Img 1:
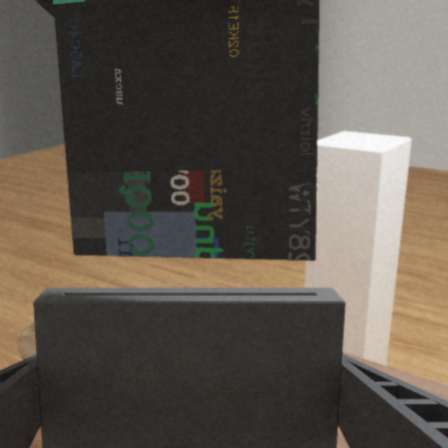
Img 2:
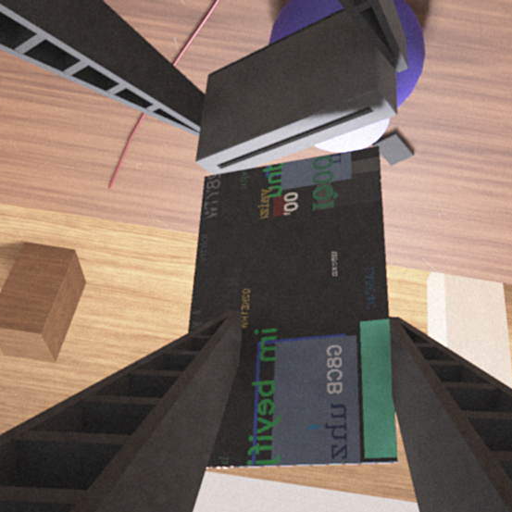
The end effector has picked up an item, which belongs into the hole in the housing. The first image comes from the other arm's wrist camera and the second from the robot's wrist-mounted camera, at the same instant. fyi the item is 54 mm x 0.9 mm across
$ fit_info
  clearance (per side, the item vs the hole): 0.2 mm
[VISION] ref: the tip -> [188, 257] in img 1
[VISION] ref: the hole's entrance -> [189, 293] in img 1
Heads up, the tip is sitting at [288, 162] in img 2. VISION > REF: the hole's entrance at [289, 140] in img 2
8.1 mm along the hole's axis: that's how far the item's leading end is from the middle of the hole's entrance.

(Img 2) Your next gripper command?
Roll the item 16 deg counterclockwise, as seen from its tail end. Then push it straight in.
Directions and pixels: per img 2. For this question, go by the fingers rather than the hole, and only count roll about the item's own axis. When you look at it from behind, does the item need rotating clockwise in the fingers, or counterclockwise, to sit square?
clockwise
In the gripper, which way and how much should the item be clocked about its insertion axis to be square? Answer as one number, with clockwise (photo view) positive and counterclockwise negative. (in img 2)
16°
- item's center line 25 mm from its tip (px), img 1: [184, 138]
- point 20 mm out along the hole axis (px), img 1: [189, 202]
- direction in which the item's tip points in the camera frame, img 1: [0.03, 0.97, 0.25]
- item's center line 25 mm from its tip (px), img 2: [286, 235]
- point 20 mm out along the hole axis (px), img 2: [285, 196]
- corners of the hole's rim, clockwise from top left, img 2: [221, 164], [366, 109], [368, 112], [223, 166]
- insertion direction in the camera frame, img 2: [0.04, -0.90, 0.43]
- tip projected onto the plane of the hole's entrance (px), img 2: [289, 140]
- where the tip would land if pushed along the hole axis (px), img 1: [188, 293]
